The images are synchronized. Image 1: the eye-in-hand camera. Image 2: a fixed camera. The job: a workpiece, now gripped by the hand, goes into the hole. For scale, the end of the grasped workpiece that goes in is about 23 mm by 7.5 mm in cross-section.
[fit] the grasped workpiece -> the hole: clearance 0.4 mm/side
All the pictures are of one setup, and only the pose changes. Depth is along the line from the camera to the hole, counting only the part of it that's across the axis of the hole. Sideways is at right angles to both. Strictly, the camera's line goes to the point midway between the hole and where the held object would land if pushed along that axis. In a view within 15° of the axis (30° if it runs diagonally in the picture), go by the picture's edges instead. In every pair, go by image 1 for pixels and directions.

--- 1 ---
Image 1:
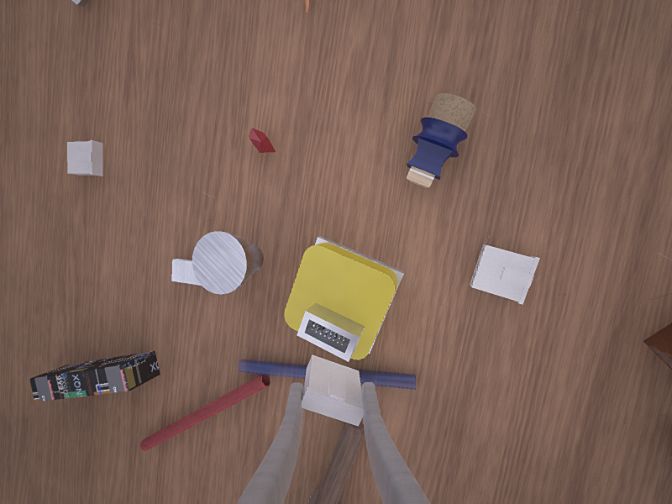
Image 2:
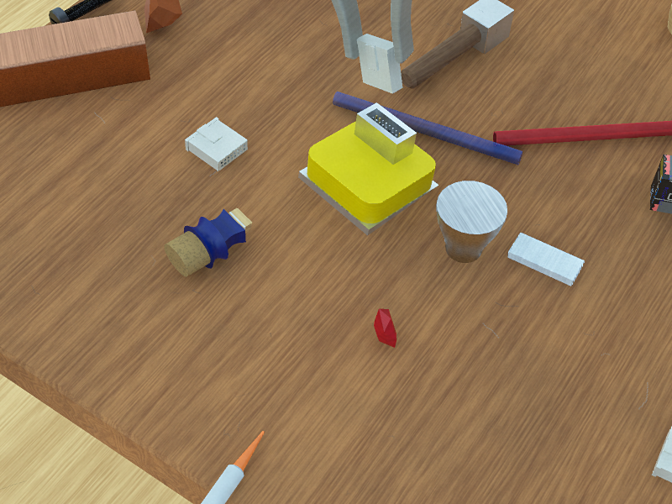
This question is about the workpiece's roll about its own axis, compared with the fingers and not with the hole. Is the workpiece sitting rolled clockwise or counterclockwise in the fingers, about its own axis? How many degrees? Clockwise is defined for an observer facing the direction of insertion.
22 deg clockwise
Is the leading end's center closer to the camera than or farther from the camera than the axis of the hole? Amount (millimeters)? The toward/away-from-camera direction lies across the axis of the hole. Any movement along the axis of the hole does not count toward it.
2 mm farther
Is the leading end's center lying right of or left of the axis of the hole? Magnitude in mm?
12 mm right
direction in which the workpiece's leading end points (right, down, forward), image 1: [-0.01, -0.24, 0.97]

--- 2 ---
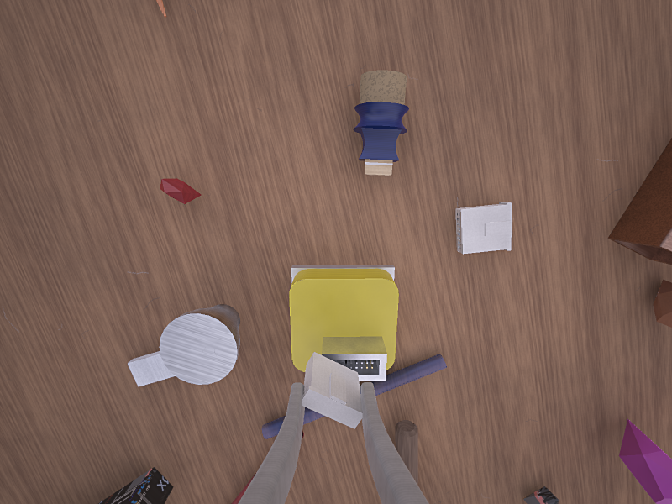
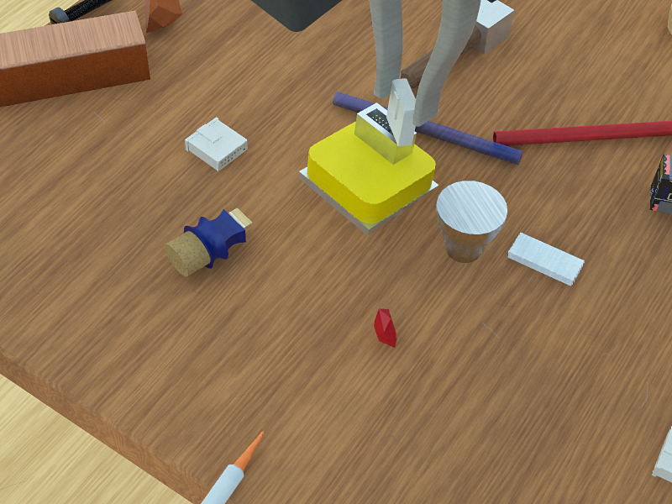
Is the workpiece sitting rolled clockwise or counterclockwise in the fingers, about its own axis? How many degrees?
29 deg clockwise
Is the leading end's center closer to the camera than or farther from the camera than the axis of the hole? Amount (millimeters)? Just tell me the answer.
2 mm closer
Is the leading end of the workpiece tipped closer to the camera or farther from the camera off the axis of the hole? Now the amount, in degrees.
0 deg
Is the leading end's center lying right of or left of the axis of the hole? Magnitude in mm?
10 mm left
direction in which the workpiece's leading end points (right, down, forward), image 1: [-0.01, -0.27, 0.96]

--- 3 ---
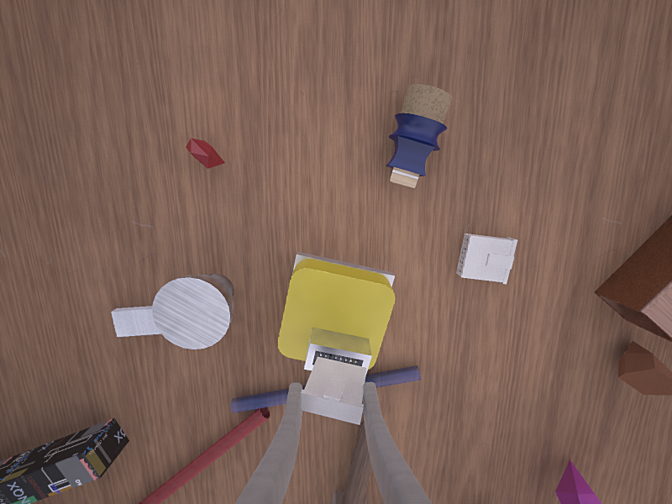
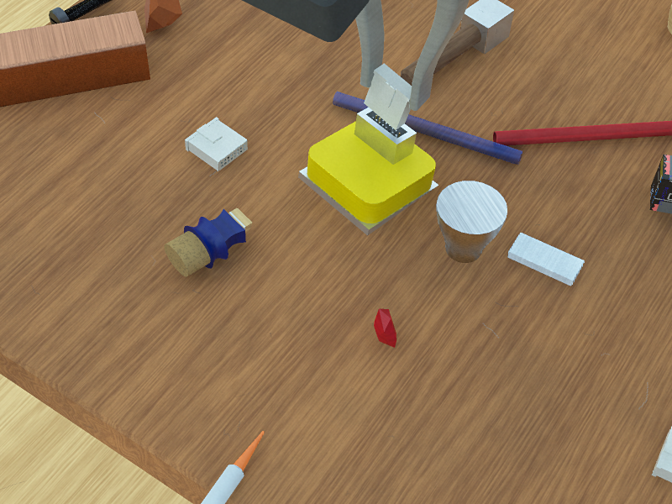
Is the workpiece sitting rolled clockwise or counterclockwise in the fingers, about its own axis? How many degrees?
8 deg clockwise
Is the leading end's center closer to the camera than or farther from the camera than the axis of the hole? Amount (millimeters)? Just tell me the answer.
2 mm closer
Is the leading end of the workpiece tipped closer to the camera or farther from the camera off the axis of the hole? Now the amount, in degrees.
2 deg farther
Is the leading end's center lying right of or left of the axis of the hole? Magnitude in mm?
1 mm right
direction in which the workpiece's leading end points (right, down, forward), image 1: [0.18, -0.26, 0.95]

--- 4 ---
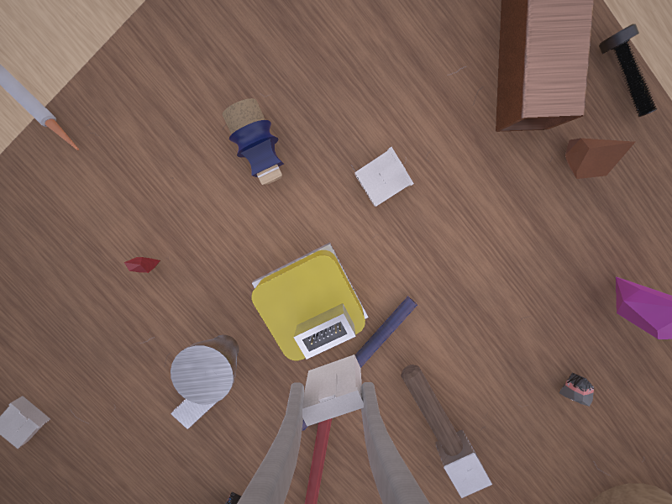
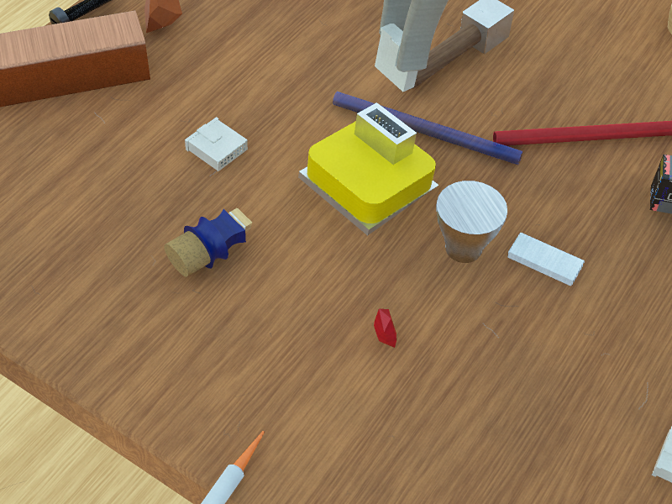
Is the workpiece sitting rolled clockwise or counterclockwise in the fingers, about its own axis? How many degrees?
23 deg counterclockwise
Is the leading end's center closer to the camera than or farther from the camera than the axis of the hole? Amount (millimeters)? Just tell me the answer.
2 mm farther
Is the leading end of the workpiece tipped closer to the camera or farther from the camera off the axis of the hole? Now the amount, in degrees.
1 deg closer
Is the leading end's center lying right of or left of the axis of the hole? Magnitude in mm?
5 mm right
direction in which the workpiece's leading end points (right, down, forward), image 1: [0.03, -0.24, 0.97]

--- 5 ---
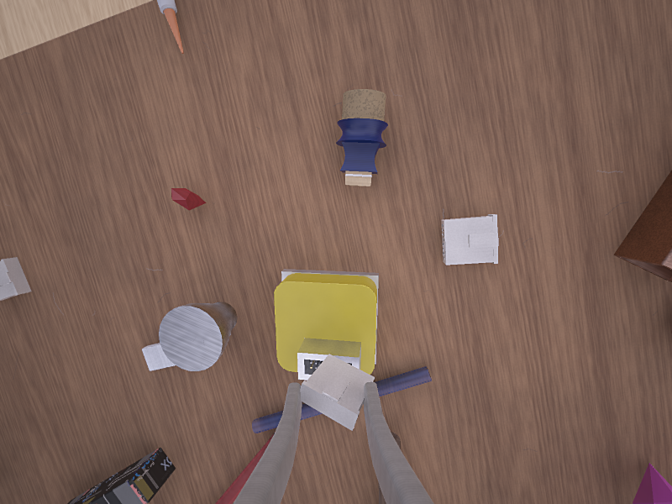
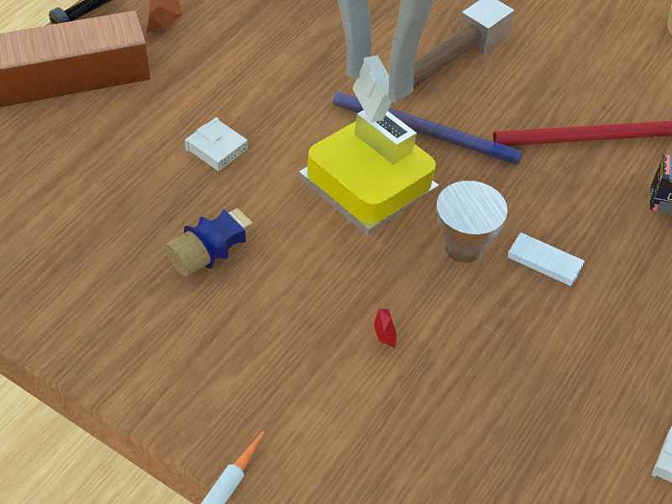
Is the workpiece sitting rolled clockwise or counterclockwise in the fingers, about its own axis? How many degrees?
16 deg clockwise
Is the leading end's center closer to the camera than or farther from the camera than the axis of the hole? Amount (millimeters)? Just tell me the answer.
7 mm closer
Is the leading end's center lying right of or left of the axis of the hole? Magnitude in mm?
10 mm right
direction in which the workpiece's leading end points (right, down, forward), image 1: [0.39, -0.20, 0.90]

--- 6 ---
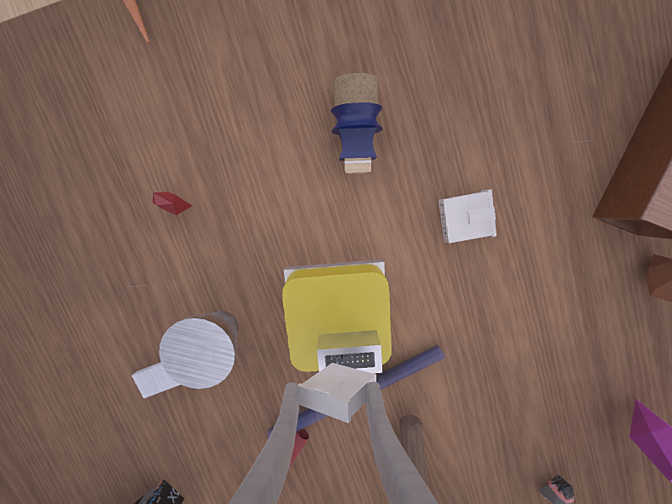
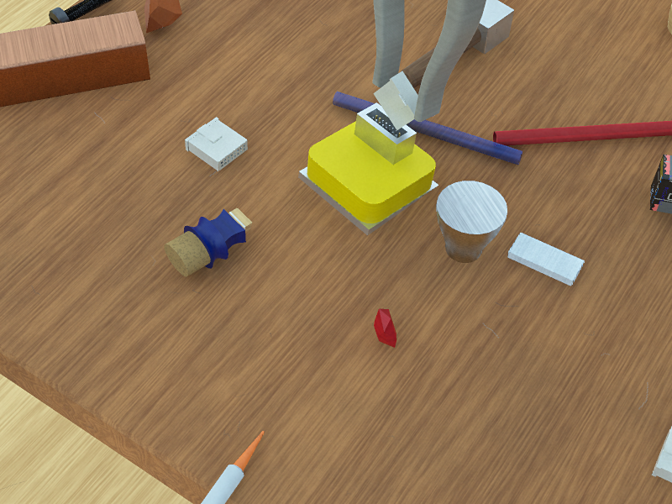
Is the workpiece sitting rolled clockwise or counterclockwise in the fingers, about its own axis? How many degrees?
2 deg counterclockwise
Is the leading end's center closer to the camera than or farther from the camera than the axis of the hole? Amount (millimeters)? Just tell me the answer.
2 mm farther
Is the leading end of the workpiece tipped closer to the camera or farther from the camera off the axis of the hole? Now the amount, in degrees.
11 deg farther
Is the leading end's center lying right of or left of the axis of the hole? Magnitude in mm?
1 mm right
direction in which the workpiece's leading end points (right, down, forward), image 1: [0.55, -0.10, 0.83]
